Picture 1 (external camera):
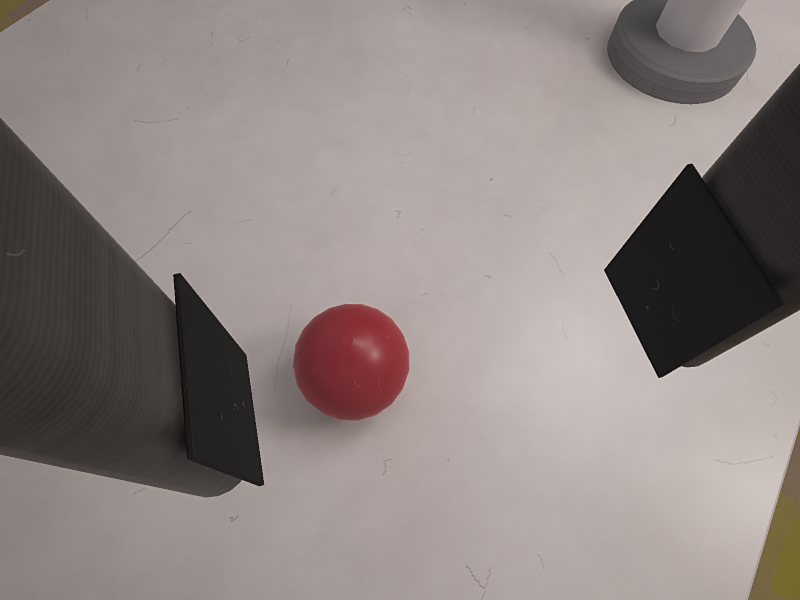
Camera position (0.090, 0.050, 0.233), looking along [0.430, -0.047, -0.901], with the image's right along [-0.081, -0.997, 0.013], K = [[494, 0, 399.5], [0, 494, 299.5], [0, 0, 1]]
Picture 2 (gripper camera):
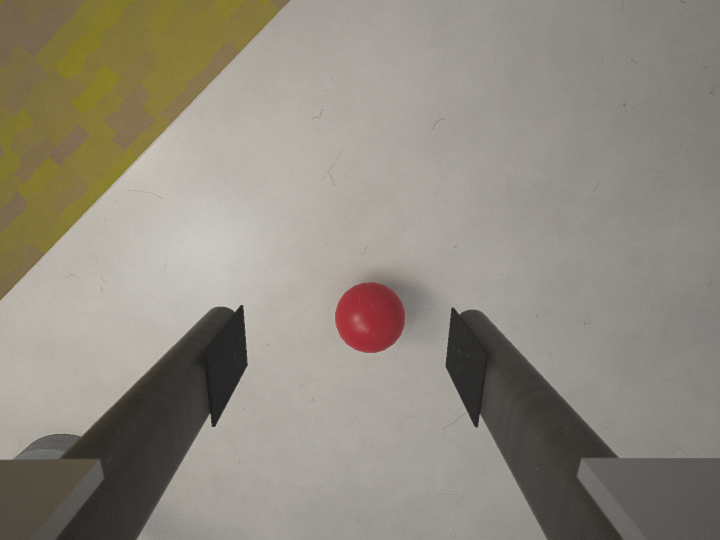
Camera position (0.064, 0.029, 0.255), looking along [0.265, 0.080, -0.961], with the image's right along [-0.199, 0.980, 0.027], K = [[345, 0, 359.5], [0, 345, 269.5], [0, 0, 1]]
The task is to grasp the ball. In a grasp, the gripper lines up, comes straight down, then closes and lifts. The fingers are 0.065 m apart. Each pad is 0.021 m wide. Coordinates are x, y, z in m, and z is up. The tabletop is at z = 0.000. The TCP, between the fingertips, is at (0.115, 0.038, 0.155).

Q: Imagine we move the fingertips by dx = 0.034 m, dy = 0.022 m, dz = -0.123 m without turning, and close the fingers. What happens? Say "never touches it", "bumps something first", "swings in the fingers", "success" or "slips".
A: success

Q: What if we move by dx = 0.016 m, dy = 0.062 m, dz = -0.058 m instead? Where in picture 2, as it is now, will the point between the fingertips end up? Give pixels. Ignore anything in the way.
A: (462, 332)

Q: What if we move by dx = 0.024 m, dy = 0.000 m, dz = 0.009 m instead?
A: (333, 418)
